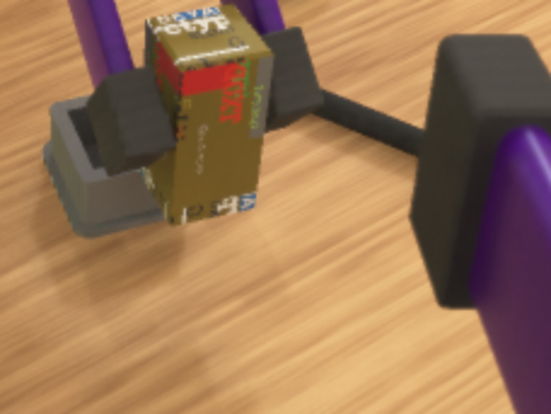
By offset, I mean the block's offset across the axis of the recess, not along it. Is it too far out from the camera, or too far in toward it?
Too far in toward the camera, 23.3 mm.
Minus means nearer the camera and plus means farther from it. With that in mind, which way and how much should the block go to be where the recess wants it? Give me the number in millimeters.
+23.3 mm
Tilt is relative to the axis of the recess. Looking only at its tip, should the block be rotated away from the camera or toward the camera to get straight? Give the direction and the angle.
Away from the camera, 7°
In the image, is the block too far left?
No
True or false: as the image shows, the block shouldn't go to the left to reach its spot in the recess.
False
